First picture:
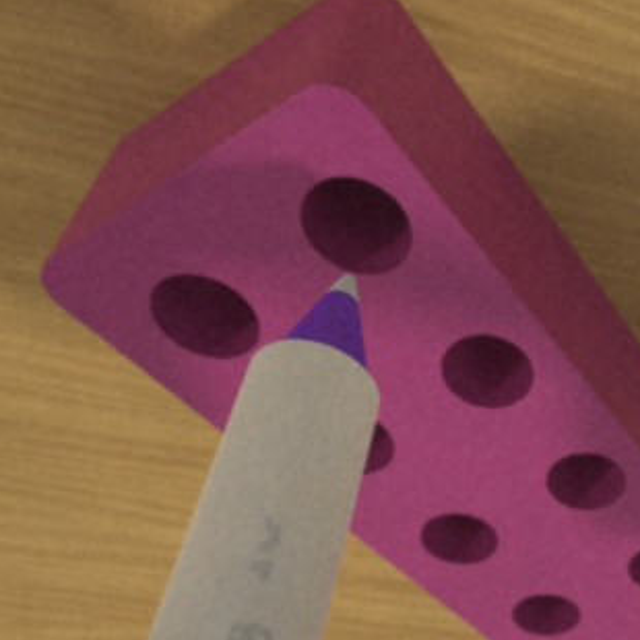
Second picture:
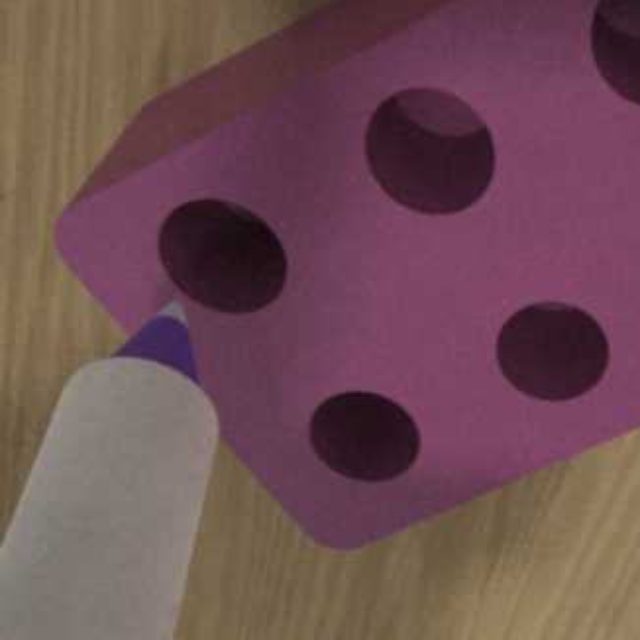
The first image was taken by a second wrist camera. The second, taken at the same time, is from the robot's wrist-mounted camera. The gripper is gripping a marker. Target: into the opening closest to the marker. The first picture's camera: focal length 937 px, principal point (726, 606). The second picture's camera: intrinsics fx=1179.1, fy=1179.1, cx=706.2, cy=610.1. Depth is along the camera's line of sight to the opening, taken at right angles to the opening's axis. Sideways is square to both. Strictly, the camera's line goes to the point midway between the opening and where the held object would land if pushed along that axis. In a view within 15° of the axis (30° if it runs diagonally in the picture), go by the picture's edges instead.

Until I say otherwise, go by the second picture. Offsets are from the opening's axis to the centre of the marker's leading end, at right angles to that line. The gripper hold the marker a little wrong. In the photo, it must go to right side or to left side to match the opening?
Right side
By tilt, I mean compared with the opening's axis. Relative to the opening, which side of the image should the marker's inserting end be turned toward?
Right
